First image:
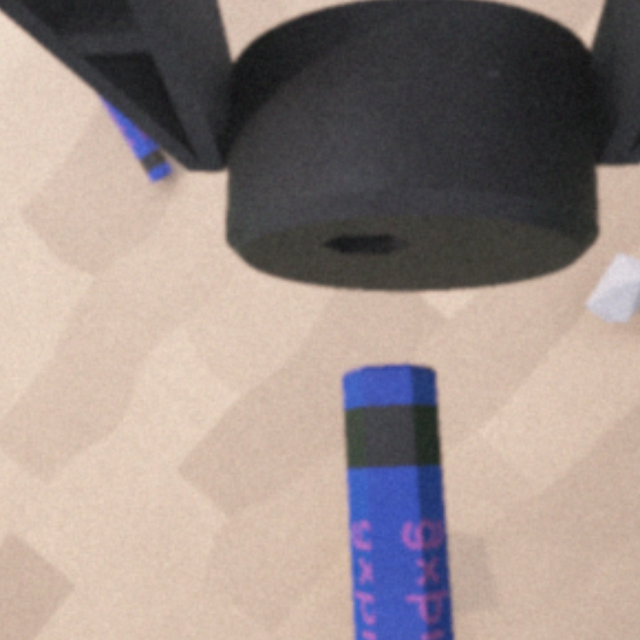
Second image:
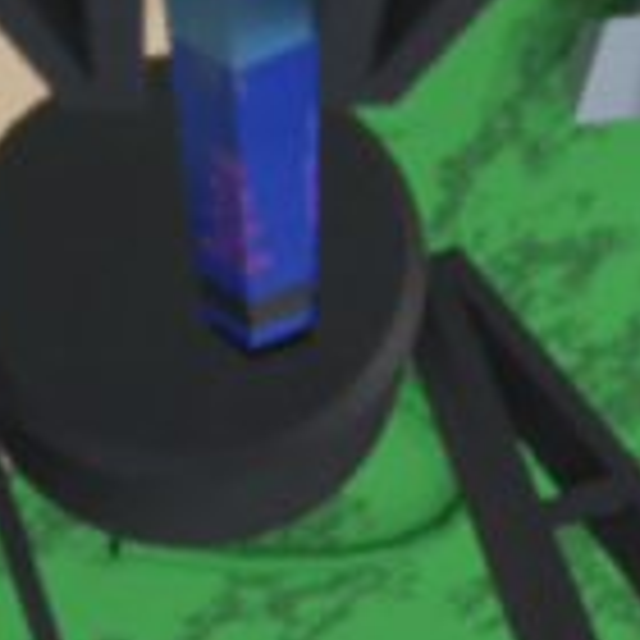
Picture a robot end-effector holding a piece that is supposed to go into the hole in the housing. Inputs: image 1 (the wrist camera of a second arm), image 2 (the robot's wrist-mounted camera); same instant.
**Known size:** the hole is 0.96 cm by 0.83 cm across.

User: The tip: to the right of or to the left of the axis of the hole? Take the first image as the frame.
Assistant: right
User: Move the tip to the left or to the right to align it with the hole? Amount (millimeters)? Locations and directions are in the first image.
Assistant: 2.1 mm left
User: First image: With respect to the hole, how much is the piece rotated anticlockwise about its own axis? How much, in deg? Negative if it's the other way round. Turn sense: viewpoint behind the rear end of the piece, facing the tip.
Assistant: 4
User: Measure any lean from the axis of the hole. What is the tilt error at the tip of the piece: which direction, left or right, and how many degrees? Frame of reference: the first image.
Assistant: Left, 3°
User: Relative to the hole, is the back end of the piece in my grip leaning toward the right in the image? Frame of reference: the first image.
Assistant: Yes
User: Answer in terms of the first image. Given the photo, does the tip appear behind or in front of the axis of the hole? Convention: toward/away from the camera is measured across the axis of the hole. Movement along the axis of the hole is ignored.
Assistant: in front
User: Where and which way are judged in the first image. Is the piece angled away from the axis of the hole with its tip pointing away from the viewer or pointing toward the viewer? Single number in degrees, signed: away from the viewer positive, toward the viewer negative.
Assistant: 0
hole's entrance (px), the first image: [367, 244]
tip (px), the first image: [388, 368]
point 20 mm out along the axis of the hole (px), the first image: [365, 444]
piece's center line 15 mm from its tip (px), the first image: [397, 533]
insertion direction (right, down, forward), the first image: [0.02, -0.98, 0.19]
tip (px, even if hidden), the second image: [259, 294]
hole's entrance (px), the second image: [261, 306]
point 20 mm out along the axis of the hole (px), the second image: [271, 194]
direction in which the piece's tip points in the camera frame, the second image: [0.17, 0.34, 0.92]
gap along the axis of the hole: 13.0 mm
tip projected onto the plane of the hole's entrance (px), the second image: [253, 359]
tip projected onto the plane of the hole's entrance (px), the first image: [388, 234]
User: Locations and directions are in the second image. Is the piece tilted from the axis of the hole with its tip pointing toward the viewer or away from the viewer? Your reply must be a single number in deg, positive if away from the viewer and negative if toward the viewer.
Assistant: 1
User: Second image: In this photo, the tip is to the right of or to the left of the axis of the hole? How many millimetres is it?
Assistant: 0.3 mm left
